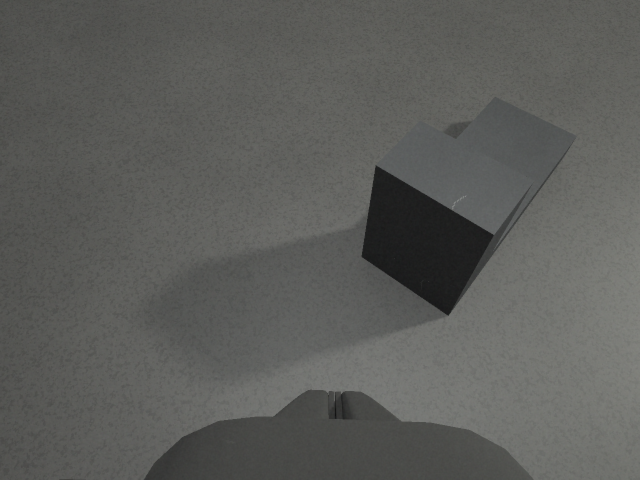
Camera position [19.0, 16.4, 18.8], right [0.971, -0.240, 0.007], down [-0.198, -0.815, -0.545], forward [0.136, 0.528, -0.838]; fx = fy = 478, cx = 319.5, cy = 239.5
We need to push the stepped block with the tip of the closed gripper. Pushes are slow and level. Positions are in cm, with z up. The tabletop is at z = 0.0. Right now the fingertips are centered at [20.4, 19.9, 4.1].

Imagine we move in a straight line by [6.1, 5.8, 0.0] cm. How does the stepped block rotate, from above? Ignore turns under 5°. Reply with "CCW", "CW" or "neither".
neither
